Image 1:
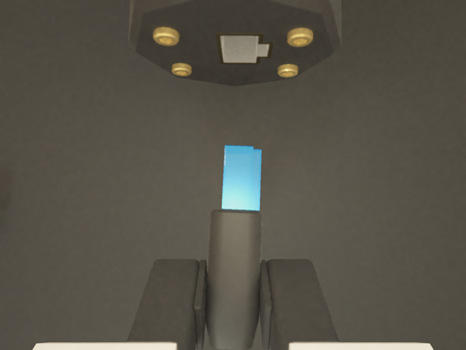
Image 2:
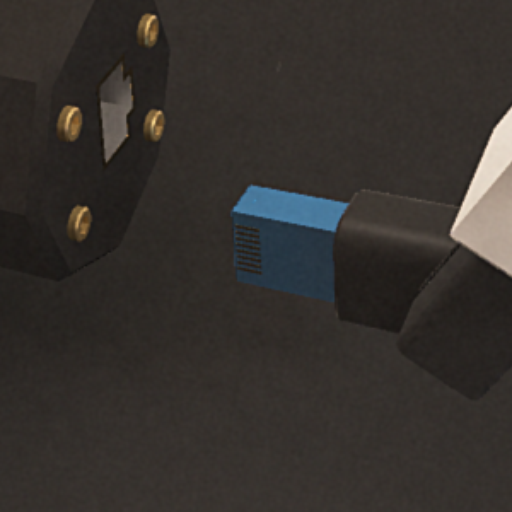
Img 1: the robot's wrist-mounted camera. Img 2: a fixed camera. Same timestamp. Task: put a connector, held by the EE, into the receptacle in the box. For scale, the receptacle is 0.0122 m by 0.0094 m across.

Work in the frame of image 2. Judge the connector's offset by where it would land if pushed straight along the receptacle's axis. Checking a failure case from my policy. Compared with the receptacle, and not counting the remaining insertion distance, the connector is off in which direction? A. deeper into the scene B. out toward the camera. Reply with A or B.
A
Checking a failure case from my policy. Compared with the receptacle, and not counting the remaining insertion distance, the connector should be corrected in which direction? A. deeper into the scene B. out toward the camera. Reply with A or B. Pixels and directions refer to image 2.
B
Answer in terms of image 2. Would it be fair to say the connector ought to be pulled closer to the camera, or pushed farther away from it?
pulled
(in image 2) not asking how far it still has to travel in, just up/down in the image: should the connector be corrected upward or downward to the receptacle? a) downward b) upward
b
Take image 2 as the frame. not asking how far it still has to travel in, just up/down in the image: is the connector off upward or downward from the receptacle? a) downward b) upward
a
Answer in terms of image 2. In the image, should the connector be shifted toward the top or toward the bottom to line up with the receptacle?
Toward the top
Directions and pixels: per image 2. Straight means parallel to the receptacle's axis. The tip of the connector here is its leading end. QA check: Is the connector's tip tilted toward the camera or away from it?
The tip is tilted 3° away from the camera.
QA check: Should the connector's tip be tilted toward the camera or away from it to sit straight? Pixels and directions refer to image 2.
The tip should be tilted 3° toward the camera.
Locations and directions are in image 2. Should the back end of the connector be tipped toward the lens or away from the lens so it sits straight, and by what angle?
Away from the lens, 3°
